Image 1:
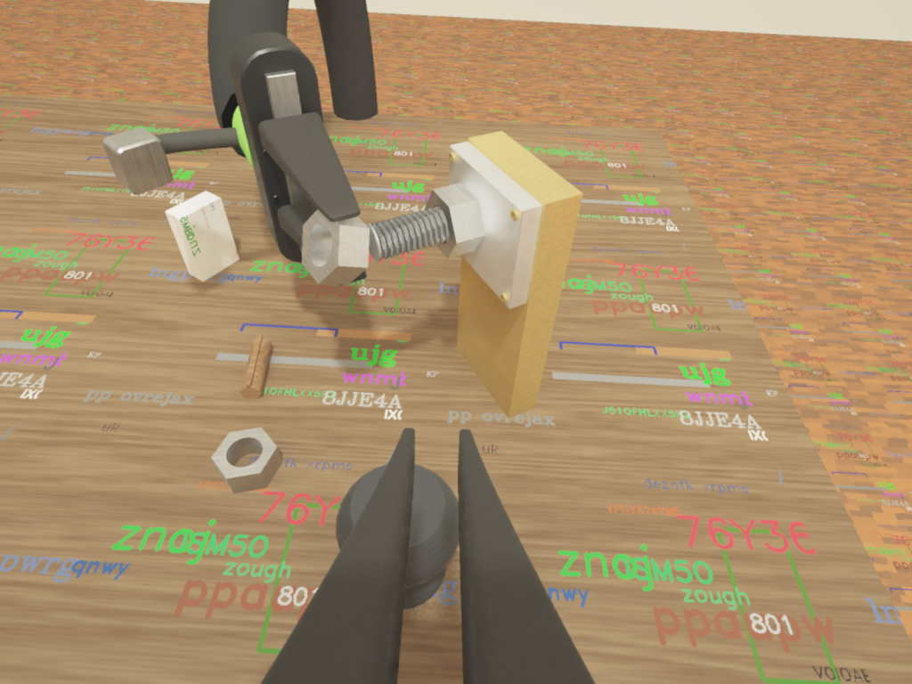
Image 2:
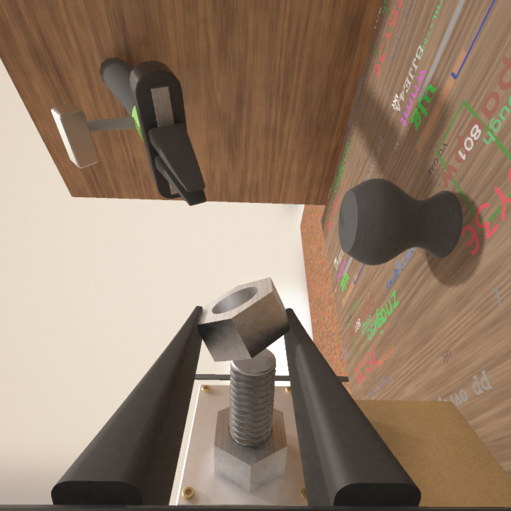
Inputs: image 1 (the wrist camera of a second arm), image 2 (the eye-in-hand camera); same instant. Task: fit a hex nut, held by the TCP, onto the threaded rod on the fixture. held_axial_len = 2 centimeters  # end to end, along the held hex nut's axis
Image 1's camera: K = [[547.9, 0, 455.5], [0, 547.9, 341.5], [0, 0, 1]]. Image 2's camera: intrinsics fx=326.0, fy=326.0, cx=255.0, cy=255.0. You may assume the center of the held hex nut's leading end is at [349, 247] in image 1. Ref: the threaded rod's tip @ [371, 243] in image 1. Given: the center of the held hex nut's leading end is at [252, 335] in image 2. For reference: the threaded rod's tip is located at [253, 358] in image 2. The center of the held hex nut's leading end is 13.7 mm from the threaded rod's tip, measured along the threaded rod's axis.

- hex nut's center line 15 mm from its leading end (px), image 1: [328, 245]
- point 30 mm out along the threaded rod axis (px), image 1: [323, 256]
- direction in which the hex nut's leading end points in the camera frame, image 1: [0.70, -0.05, 0.72]
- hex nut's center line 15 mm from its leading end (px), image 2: [239, 309]
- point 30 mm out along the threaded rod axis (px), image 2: [255, 305]
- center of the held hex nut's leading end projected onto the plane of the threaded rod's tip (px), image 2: [252, 358]
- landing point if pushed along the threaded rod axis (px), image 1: [371, 241]
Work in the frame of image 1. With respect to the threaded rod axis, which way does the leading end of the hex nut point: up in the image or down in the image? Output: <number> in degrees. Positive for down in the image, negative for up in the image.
16
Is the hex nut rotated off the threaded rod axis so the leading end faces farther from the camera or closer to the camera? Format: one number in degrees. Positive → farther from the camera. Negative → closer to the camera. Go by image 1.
23
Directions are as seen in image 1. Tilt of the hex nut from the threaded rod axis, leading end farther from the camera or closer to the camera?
farther
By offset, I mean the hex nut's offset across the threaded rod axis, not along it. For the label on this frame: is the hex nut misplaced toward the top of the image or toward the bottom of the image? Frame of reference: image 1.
Top
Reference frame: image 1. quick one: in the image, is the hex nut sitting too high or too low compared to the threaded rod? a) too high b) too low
a
